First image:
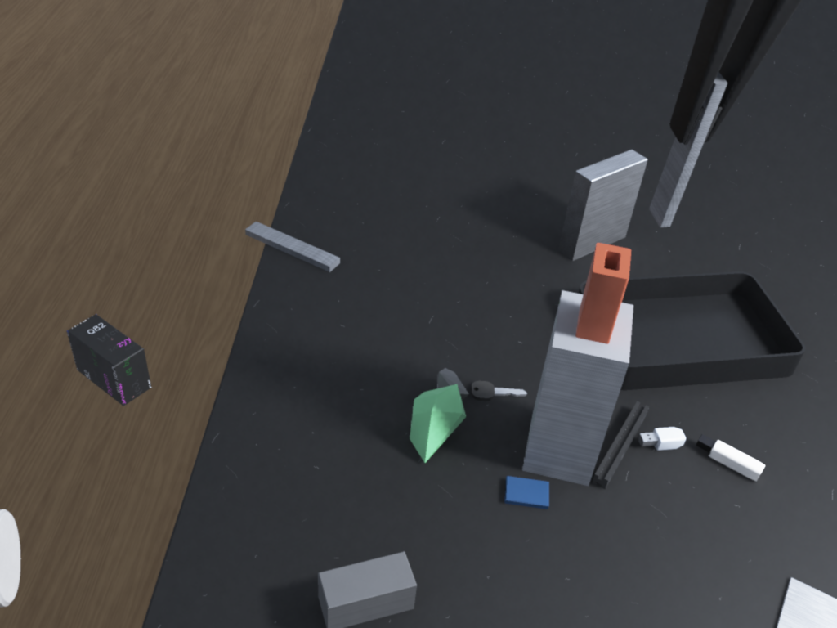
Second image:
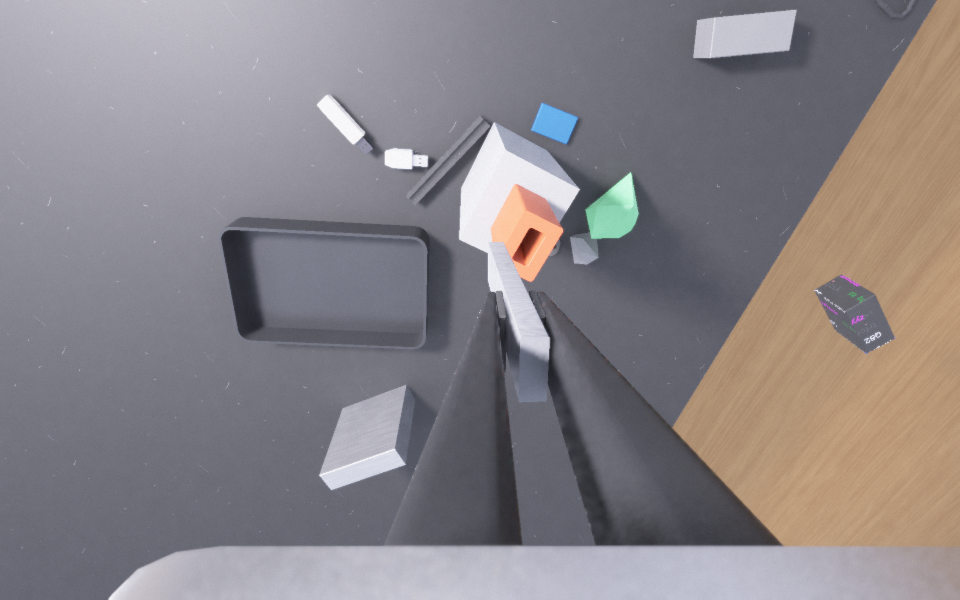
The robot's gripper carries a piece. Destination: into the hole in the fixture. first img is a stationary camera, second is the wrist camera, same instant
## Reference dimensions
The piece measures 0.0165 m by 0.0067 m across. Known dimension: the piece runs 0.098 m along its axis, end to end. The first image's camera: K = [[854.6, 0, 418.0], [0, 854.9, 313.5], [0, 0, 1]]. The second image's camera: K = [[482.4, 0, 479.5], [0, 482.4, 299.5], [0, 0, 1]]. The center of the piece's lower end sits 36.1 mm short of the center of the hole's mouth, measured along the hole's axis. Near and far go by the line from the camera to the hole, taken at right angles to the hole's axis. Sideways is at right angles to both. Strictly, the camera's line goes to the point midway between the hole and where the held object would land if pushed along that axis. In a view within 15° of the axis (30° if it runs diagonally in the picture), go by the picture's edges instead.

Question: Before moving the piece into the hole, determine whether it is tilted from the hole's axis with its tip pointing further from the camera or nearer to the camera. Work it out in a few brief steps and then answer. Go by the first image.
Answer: If it were straight, the piece would be seen about 58° from end-on
It's seen about 51° from end-on
Its rear end leans 58 - 51 = 7° nearer to the camera, so its tip points further from the camera
Answer: further
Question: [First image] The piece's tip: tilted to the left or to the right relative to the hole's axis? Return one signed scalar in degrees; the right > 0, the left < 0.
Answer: -3
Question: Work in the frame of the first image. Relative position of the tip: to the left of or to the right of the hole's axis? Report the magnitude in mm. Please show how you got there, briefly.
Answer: Tip at (659, 217), hole at (612, 260)
Gap along the axis ≈ 36.1 mm
Pushed straight in, it lands at (644, 265)
Its miss has a component of 32.2 px to the right
Scale that way ≈ 1.66 px/mm
Offset = 32.2 / 1.66 = 19.4 mm
Answer: right, 19.4 mm
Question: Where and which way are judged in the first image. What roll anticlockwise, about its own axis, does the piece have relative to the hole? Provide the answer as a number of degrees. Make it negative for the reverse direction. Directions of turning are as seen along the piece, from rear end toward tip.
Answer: 27
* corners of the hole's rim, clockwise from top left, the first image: (606, 250), (620, 253), (618, 270), (604, 268)
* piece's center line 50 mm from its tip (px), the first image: (685, 149)
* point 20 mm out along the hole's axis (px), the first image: (619, 234)
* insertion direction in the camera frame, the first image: [-0.07, 0.75, 0.66]
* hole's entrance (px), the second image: (528, 247)
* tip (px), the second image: (495, 261)
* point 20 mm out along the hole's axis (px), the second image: (533, 262)
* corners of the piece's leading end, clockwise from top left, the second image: (487, 242), (503, 241), (503, 280), (487, 280)
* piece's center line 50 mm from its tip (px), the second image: (509, 301)
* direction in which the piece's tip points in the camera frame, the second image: [-0.06, -0.33, 0.94]
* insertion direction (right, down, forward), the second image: [-0.02, -0.45, 0.89]
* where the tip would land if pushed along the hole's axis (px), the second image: (491, 233)
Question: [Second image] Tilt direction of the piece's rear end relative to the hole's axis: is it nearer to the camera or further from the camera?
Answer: nearer
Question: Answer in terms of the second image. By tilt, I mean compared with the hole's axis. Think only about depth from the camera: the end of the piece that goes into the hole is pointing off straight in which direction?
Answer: Away from the camera
